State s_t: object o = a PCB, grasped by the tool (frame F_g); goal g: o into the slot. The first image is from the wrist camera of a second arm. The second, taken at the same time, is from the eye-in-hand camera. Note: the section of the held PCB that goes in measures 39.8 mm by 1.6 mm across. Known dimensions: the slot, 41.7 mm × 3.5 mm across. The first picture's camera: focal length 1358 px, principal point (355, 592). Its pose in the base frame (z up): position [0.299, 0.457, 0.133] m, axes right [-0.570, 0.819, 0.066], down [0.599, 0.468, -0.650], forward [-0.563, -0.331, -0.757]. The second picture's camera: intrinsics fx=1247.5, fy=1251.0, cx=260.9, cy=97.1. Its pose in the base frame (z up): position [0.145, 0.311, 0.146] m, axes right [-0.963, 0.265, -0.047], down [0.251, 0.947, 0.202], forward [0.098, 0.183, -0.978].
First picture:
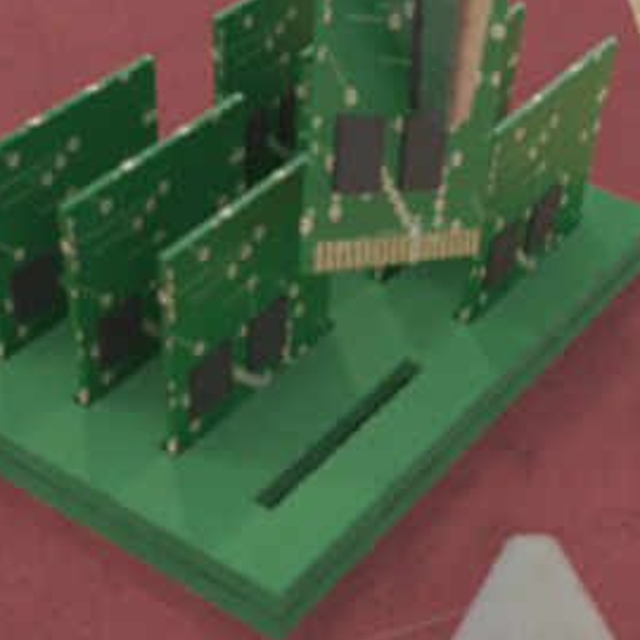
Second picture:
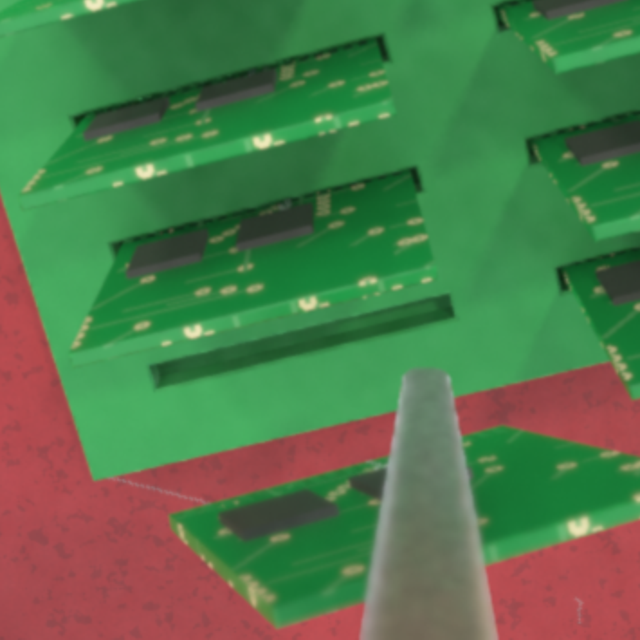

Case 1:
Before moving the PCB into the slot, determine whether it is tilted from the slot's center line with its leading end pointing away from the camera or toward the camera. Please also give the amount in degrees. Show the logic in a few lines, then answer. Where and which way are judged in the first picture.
If it were straight, the PCB would be seen about 54° from end-on
It's seen about 82° from end-on
Its rear end leans 82 - 54 = 28° away from the camera, so its leading end points toward the camera
Answer: 28° toward
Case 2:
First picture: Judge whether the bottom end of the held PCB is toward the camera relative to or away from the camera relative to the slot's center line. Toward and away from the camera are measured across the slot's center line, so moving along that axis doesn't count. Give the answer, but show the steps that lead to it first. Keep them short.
The first picture: leading end at (396, 263), slot at (342, 429)
The second picture: leading end at (343, 474), slot at (300, 342)
Let g be the gap along the axis, d the offset away from the first picture's camera, and s the offset to the right in the first picture
s ≈ 5.6 mm
In the first picture it looks 23.6 mm out along the axis: 0.74 g + 0.67 d - 0.01 s = 23.6
In the second picture it looks 14.0 mm out along the axis: 0.39 g - 0.69 d + 0.61 s = 14.0
Solving: g = 30.3 mm, d = 1.8 mm
Answer: Away
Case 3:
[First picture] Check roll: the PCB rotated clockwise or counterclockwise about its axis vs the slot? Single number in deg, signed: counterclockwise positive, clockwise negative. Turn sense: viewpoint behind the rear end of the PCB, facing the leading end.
-6
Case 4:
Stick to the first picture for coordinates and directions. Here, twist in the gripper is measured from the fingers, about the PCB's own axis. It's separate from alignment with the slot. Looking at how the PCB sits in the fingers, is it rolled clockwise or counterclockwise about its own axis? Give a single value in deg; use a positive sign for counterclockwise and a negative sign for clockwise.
4
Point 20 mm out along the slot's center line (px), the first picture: (350, 327)
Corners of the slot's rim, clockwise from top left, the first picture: (252, 499), (406, 357), (424, 366), (271, 509)
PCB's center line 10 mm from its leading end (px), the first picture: (402, 189)
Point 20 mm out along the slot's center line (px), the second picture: (298, 409)
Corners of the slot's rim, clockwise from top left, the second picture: (148, 366), (449, 294), (455, 318), (156, 390)
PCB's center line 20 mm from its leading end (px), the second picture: (412, 504)
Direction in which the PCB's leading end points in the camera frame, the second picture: [-0.26, 0.15, 0.95]
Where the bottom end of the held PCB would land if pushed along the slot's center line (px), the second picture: (339, 361)
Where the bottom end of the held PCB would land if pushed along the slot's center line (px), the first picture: (378, 425)
